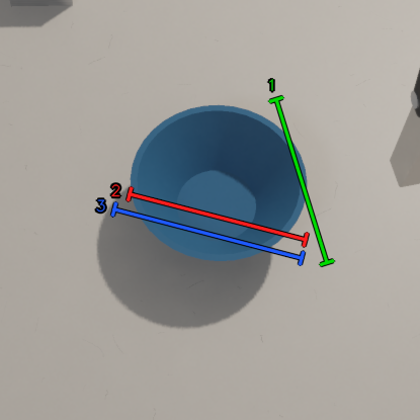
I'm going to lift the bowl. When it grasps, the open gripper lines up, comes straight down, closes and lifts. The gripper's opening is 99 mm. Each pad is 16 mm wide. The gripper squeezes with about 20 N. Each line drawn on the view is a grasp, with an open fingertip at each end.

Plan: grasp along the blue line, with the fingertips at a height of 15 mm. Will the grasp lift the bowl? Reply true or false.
true
